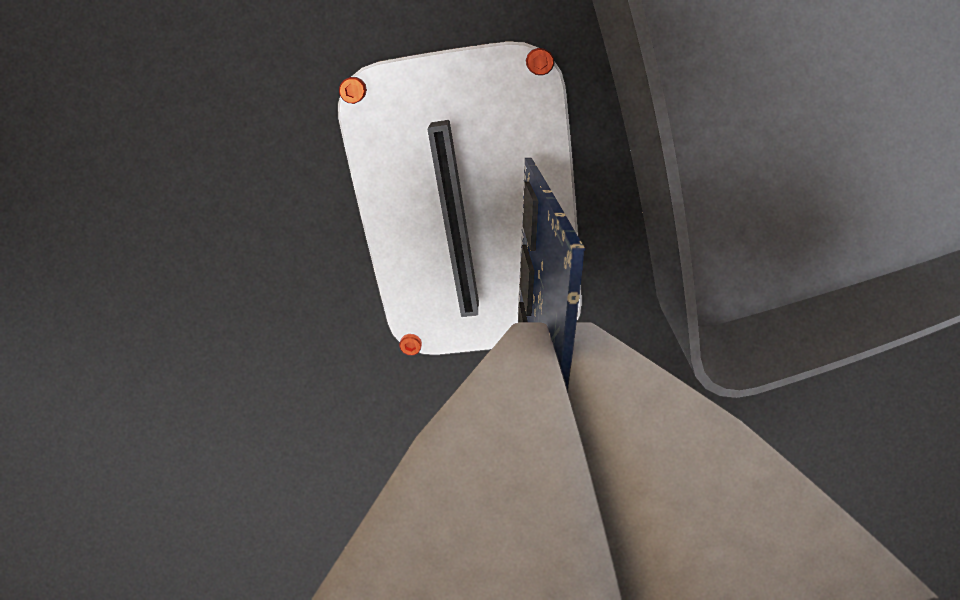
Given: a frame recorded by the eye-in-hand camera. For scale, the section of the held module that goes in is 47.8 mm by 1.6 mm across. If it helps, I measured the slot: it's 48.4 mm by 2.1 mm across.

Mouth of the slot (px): (454, 227)
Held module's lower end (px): (523, 256)
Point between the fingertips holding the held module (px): (550, 348)
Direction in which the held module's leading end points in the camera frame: [-0.01, -0.47, 0.88]
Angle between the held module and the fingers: 4°
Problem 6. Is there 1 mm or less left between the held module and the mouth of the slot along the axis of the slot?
No
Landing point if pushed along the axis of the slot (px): (522, 246)
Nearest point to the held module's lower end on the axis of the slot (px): (453, 236)
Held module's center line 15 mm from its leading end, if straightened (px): (527, 285)
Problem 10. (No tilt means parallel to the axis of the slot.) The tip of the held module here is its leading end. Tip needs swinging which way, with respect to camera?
Toward the camera.
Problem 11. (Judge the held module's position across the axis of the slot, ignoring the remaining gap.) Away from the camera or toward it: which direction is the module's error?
Away from the camera.
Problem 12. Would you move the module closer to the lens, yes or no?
Yes
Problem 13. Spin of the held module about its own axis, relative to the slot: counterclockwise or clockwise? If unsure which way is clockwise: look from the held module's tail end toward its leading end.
Clockwise
